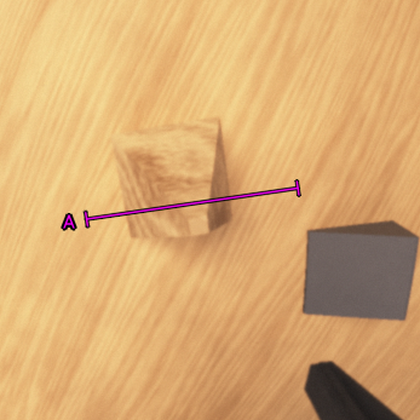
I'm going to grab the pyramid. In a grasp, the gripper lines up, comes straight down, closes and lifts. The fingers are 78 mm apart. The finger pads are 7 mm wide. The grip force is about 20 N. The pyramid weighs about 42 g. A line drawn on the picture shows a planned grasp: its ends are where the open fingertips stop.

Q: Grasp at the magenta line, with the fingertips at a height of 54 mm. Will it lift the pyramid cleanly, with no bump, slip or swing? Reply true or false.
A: true
